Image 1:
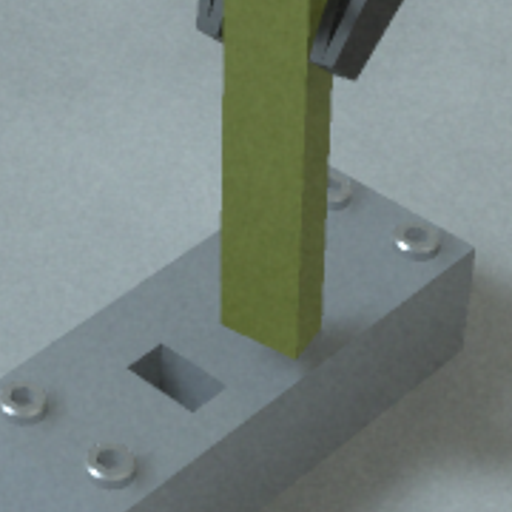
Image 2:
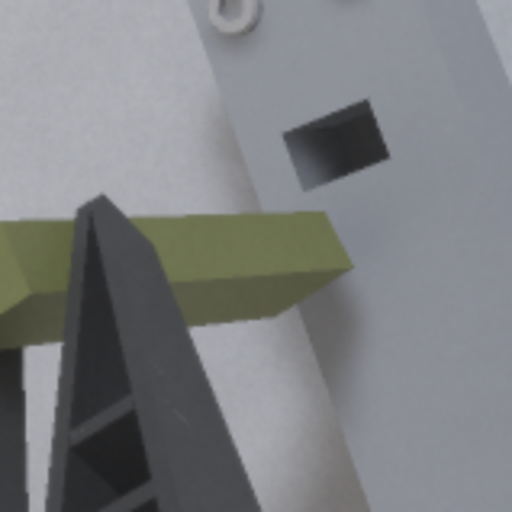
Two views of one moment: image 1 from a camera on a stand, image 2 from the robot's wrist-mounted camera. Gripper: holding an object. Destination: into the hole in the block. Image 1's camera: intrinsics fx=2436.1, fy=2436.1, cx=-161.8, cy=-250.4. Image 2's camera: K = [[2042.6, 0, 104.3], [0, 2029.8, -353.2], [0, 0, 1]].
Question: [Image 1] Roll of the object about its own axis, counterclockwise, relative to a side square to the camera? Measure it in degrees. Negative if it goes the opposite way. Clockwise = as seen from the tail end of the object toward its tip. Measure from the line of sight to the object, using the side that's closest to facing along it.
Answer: -28
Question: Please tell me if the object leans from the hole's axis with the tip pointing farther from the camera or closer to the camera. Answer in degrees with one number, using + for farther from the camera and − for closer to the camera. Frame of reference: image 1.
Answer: 5
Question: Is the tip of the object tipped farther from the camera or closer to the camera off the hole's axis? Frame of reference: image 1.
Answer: Farther
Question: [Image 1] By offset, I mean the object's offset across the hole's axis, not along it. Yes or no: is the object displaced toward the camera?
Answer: No
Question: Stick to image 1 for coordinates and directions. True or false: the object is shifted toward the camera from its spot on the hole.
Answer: False
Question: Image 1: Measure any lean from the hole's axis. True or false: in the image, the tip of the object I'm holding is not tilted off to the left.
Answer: True
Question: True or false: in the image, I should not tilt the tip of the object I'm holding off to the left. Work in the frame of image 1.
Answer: False
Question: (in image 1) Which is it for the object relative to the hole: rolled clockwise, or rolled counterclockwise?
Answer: Counterclockwise
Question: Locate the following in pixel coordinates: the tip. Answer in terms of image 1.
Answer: x=270, y=326
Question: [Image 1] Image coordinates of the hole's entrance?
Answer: x=177, y=377
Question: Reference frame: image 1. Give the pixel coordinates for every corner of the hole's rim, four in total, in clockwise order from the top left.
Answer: x=126, y=367, x=161, y=342, x=228, y=386, x=192, y=412
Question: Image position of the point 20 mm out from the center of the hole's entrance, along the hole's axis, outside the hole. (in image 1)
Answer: x=183, y=247
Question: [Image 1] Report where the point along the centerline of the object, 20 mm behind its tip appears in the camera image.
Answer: x=273, y=204
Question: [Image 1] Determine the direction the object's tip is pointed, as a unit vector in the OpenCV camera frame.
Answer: [0.08, 0.84, 0.54]
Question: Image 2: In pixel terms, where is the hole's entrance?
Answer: x=335, y=145
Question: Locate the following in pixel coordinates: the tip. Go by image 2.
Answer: x=300, y=264
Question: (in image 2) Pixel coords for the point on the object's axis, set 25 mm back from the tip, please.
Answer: x=173, y=273
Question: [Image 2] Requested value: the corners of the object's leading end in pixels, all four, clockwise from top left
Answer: x=247, y=261, x=325, y=211, x=354, y=267, x=274, y=317
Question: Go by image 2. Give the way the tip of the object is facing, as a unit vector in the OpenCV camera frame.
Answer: [0.54, 0.21, 0.81]
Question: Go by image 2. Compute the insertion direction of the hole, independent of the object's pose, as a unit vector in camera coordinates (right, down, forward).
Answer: [0.49, 0.14, 0.86]
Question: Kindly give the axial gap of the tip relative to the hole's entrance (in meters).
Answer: 0.0057
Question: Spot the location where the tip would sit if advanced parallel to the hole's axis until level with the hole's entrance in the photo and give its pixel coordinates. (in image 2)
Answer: x=322, y=257
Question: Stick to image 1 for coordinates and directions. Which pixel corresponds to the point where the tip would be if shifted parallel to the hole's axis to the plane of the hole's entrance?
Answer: x=267, y=362
